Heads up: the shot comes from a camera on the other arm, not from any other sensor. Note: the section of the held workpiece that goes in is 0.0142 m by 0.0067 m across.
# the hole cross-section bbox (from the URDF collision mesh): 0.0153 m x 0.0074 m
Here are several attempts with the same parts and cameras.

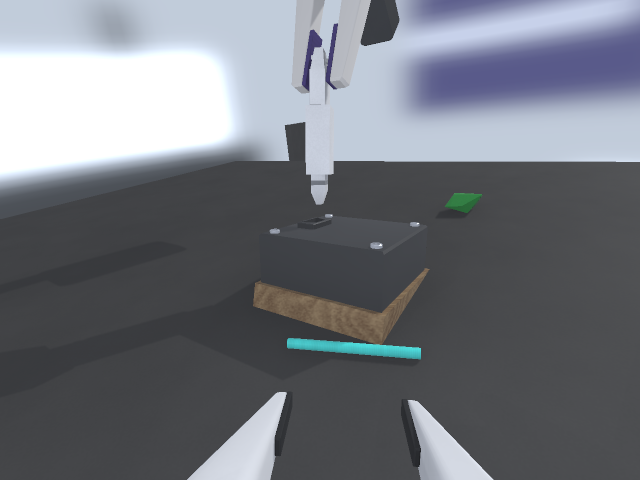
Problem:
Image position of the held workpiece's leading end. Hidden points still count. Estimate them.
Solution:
(320, 203)
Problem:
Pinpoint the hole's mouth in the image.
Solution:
(314, 220)
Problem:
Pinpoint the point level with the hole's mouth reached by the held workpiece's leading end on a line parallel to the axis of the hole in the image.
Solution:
(320, 220)
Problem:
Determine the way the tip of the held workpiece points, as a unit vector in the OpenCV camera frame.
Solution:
[0.00, 0.98, 0.21]

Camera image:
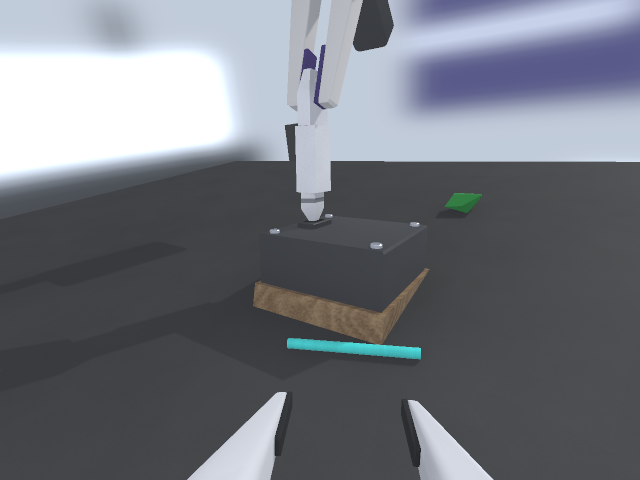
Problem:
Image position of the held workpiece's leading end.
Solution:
(314, 220)
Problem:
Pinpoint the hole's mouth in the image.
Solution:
(314, 220)
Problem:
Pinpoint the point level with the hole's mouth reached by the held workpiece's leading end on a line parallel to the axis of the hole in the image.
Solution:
(314, 220)
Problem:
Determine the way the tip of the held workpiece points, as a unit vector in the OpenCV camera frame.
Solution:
[0.01, 0.97, 0.24]

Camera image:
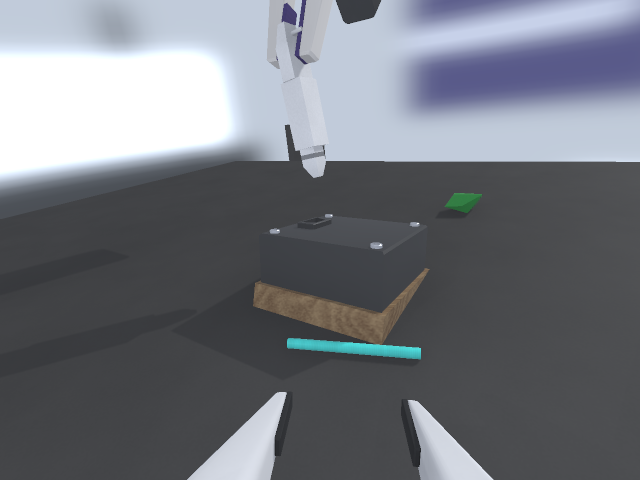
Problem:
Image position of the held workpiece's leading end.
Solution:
(318, 176)
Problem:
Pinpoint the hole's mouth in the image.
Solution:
(314, 220)
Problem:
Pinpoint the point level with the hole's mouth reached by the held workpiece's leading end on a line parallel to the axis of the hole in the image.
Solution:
(319, 219)
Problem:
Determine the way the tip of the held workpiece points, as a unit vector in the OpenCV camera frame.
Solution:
[0.21, 0.95, 0.22]

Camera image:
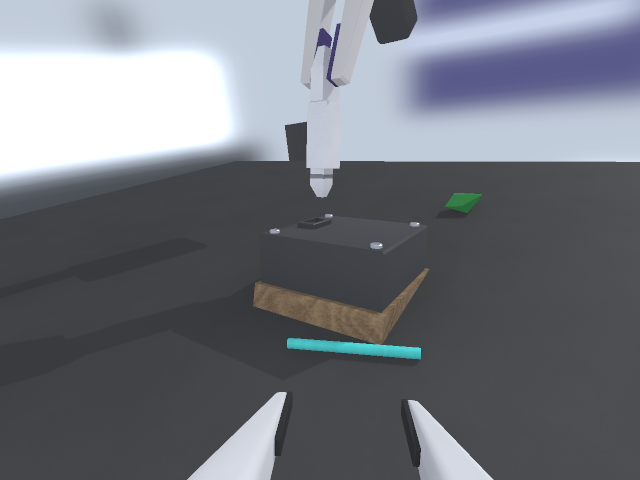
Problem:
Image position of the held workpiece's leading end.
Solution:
(322, 196)
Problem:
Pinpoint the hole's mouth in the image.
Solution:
(314, 220)
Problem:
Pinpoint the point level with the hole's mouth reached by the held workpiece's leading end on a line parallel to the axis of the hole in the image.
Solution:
(322, 218)
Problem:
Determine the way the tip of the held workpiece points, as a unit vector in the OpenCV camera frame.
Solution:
[-0.03, 0.98, 0.22]

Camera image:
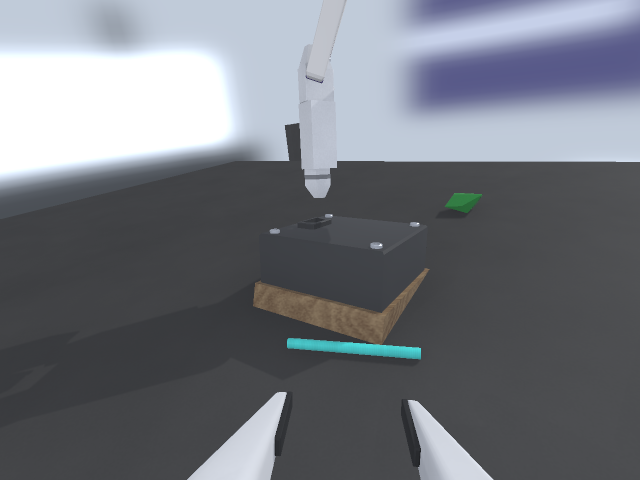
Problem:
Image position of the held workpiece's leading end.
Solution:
(320, 197)
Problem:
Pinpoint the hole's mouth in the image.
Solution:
(314, 220)
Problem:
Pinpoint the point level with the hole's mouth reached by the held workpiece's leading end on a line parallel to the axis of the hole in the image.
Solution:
(320, 219)
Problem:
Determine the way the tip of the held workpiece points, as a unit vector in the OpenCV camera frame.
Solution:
[0.04, 0.97, 0.22]
